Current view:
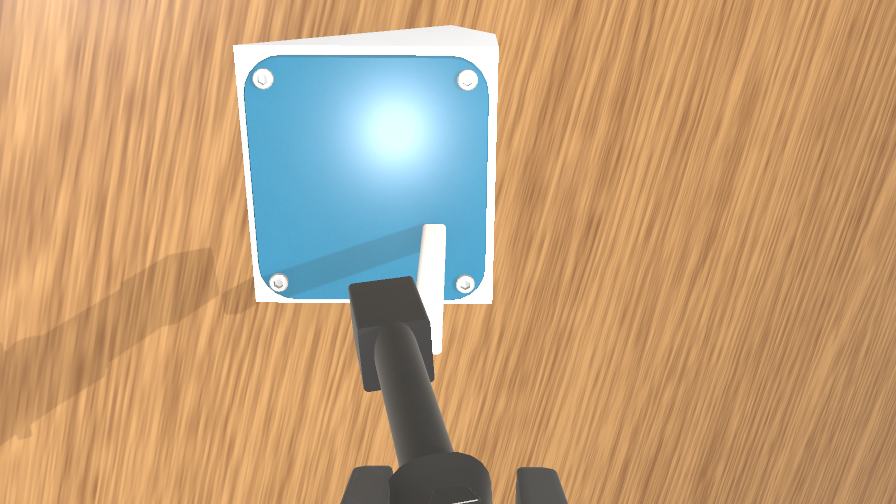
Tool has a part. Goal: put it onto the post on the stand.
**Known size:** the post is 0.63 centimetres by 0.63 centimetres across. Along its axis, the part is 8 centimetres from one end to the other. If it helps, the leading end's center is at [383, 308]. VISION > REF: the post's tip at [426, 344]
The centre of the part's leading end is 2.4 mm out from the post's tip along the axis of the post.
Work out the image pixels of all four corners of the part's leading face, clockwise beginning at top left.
[347, 283], [413, 274], [417, 333], [354, 342]

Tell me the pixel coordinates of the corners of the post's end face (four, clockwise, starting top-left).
[416, 335], [435, 335], [435, 352], [417, 352]

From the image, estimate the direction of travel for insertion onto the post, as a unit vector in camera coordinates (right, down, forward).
[0.01, -0.38, 0.92]

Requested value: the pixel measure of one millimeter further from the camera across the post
4.4

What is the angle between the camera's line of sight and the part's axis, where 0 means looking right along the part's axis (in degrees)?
26

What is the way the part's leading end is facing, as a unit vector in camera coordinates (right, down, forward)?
[-0.19, -0.37, 0.91]

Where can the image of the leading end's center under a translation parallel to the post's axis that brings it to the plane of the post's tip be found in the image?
[384, 303]

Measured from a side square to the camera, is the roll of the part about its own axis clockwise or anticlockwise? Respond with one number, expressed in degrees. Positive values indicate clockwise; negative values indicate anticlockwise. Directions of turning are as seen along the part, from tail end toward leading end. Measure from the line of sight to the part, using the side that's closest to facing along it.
9

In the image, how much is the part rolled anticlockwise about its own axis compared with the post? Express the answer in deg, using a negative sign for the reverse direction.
4

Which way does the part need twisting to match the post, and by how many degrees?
Clockwise, 4°

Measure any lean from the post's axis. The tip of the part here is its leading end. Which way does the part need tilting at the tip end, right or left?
Right

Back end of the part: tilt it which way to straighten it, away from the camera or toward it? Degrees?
Away from the camera, 2°

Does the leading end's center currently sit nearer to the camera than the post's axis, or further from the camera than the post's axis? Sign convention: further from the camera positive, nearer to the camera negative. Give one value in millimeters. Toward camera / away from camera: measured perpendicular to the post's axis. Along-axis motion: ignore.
-7.9

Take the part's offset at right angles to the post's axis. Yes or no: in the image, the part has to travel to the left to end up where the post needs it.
No

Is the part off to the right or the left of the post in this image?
The left
